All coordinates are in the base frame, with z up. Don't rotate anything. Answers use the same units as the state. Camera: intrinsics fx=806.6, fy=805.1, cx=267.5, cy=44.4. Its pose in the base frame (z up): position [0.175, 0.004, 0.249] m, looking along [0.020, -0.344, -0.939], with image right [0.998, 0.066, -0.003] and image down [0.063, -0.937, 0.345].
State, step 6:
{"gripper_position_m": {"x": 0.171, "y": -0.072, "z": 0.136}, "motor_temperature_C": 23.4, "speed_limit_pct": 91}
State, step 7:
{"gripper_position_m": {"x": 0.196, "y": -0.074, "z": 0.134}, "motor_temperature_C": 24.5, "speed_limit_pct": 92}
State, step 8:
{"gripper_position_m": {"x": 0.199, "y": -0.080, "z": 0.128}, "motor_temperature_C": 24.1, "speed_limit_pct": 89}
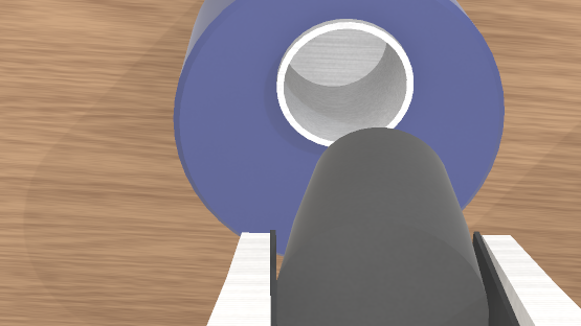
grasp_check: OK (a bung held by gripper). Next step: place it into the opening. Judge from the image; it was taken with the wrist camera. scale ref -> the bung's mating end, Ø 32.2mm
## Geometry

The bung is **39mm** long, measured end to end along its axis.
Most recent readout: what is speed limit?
89%
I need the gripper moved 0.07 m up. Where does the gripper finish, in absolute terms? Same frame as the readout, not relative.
{"x": 0.199, "y": -0.080, "z": 0.198}
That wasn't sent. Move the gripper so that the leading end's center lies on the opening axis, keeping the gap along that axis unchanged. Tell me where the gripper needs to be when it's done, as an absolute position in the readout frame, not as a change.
{"x": 0.197, "y": -0.081, "z": 0.128}
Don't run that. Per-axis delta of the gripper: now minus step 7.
{"x": 0.003, "y": -0.006, "z": -0.006}
